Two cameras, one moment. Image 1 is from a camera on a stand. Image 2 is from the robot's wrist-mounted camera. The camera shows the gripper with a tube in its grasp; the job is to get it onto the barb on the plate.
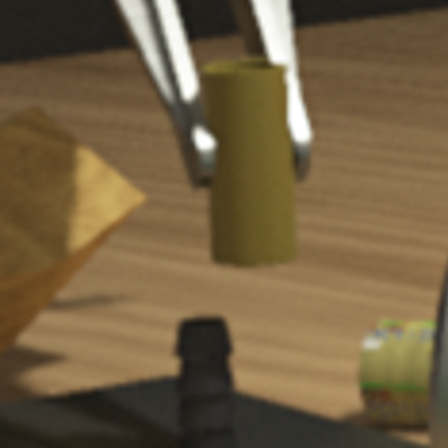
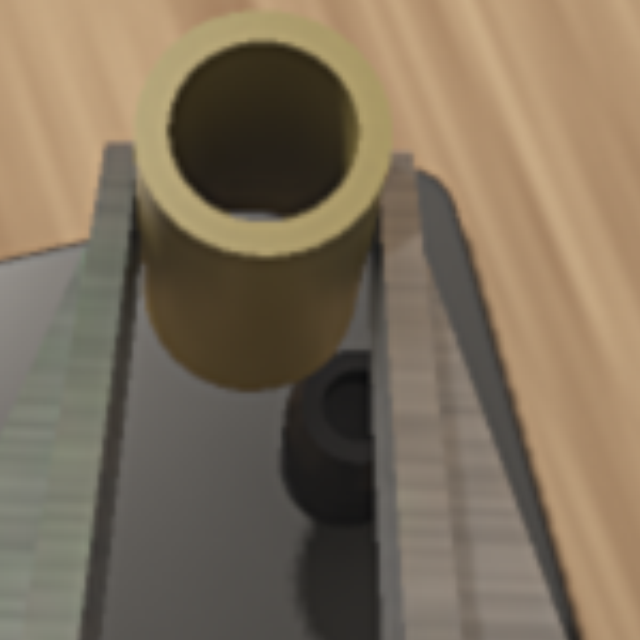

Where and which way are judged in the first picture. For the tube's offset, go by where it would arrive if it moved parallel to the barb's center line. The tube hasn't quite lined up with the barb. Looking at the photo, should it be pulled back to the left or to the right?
It should be pulled back to the left.
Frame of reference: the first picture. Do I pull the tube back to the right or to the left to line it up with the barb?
left
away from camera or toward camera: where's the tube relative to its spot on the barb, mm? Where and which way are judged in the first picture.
toward camera, 3.3 mm
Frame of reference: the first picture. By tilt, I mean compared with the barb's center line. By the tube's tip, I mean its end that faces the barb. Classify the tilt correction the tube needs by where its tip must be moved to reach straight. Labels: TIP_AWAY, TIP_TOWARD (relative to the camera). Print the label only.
TIP_TOWARD
